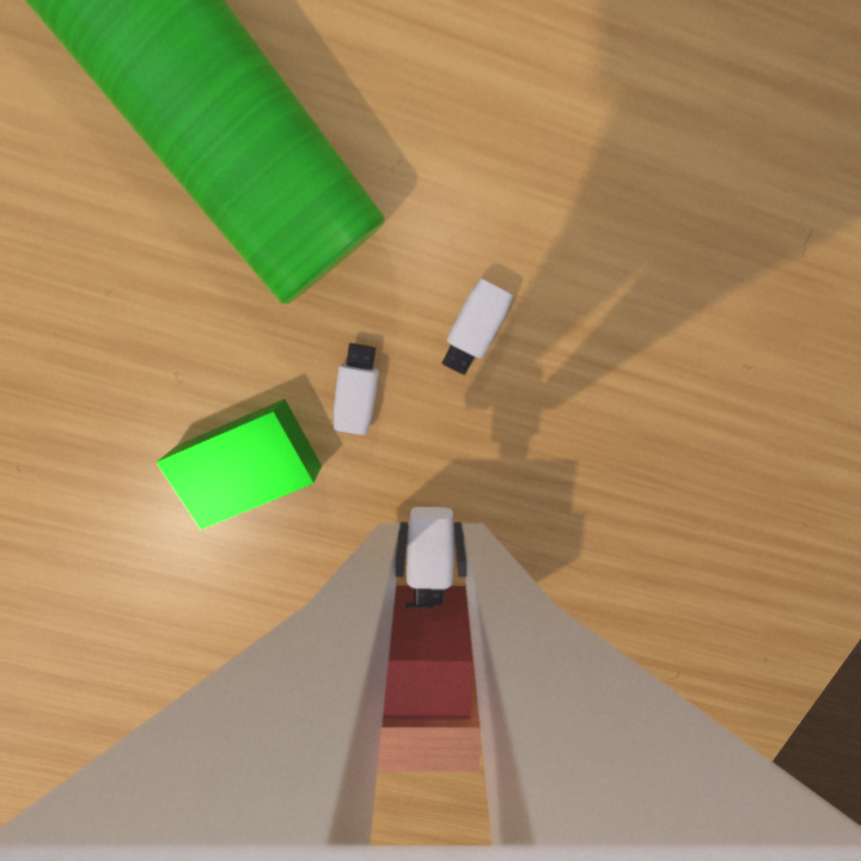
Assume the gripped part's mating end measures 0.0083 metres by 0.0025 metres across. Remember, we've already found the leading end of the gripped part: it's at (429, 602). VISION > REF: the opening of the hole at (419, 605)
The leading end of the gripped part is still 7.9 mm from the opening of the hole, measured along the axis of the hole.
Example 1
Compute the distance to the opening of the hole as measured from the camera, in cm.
16.6 cm

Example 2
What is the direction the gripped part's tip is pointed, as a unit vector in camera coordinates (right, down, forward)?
[-0.03, 0.94, 0.34]

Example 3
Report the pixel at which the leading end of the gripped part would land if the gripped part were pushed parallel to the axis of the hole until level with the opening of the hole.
(428, 626)

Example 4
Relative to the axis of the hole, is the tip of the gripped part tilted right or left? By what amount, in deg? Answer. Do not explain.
Left, 1°

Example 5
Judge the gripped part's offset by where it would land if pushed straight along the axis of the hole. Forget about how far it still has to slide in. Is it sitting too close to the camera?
Yes

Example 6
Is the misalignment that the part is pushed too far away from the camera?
No
